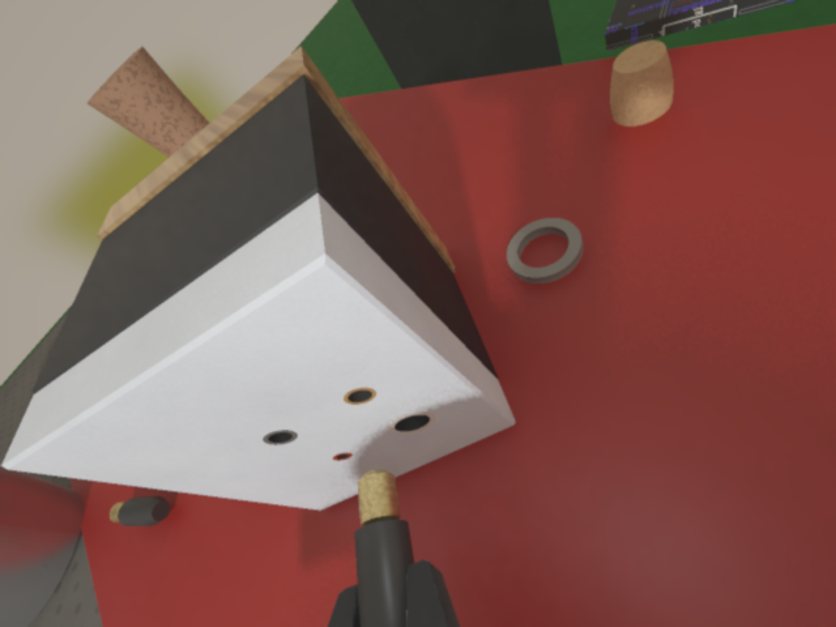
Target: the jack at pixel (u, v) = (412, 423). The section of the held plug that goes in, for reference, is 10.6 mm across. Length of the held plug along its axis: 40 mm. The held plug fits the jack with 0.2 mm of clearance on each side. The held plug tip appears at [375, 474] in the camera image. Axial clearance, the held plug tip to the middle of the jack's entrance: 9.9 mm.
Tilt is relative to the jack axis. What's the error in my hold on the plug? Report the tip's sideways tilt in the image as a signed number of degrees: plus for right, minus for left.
3°
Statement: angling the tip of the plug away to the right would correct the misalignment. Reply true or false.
false
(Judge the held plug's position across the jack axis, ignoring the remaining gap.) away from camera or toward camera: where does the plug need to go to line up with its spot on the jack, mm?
toward camera, 5.9 mm
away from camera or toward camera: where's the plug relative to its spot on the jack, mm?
away from camera, 5.9 mm
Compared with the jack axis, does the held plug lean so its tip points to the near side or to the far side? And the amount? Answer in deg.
2° to the far side
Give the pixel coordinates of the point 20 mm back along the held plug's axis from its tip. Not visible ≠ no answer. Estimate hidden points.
[384, 554]
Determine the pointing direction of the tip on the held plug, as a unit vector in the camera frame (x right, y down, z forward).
[-0.19, -0.74, 0.65]
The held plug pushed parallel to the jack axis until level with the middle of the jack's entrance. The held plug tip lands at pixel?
[370, 441]
